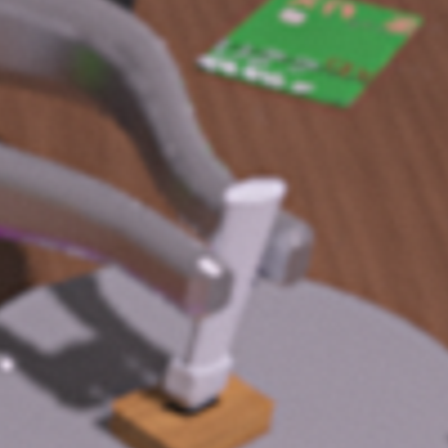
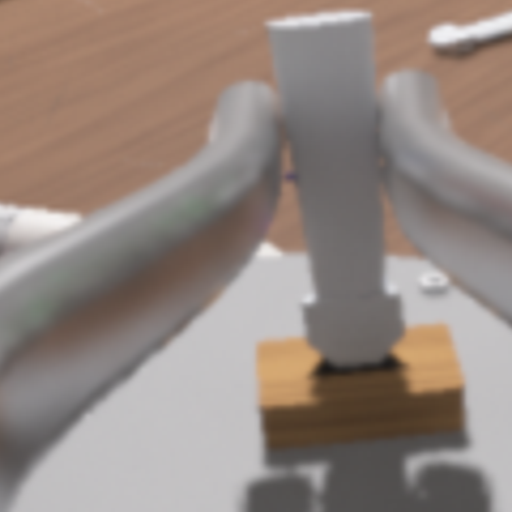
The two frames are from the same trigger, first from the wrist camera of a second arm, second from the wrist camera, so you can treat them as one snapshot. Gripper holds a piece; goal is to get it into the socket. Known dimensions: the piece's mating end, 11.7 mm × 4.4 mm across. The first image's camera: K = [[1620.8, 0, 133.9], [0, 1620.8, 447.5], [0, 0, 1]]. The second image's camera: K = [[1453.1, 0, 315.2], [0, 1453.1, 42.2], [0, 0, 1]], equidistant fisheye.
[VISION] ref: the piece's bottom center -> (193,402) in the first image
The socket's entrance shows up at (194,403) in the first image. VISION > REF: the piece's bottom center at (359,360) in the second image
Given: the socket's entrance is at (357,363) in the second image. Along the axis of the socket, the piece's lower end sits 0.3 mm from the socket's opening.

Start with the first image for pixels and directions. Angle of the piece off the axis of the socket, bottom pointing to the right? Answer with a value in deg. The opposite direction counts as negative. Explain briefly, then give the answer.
Bottom at (193,402)
30 mm back along its center line: (236,253)
If it were straight, that would be at (217,245)
The difference has a component of 20.7 px to the right
At about 6.43 px/mm, that's 20.7 / 6.43 = 3.2 mm
Its tail end leans asin(3.2 / 30) = 6° that way, so its bottom points to the left
Final answer: -6
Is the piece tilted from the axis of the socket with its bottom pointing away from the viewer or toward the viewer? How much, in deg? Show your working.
Bottom at (193,402)
30 mm back along its center line: (236,253)
If it were straight, that would be at (217,245)
The difference has a component of 4.6 px toward the viewer
At about 3.1 px/mm, that's 4.6 / 3.1 = 1.5 mm
Its tail end leans asin(1.5 / 30) = 3° that way, so its bottom points away from the viewer
Final answer: Away, 3 deg
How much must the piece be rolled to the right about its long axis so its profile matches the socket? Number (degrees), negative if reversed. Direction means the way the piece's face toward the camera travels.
+4
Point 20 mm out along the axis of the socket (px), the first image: (209,301)
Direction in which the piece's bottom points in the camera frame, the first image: [-0.20, 0.75, 0.63]
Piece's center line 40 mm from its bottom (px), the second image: (320,31)
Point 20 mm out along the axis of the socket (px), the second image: (344,210)
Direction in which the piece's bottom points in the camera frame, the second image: [0.12, 0.98, 0.17]
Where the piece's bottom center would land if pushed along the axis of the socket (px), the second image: (359,363)
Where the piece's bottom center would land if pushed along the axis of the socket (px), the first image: (193,404)
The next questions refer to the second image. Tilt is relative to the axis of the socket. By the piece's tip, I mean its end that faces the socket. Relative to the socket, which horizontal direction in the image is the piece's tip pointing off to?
Right
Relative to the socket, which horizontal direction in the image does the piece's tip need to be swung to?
Left
